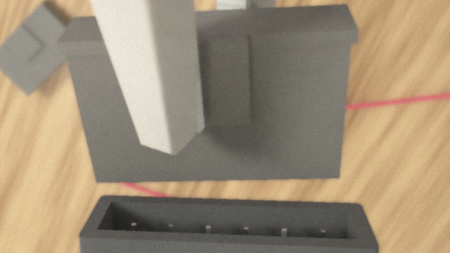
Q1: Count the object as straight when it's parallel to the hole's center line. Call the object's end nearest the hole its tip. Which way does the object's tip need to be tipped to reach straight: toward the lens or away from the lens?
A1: Toward the lens, by 14.8°.
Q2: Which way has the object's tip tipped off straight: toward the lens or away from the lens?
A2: Away from the lens, by 14.8°.
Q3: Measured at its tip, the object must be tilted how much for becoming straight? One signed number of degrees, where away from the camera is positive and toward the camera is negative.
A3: -14.8°
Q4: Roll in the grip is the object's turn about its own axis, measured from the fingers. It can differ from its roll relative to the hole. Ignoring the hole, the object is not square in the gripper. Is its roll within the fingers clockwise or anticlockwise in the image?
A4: Anticlockwise
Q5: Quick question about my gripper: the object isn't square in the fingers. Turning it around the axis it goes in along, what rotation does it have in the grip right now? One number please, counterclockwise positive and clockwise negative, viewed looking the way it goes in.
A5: 27.5°
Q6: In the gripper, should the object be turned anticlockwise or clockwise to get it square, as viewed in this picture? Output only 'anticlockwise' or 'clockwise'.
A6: clockwise
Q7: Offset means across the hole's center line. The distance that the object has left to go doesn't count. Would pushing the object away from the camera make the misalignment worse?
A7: Yes
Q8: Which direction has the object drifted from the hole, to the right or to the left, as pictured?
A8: It has drifted to the left.
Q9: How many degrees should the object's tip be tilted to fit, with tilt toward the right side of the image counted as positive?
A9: -3.3°
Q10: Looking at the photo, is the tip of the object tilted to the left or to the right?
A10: To the right.
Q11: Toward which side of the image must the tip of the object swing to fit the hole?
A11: Left
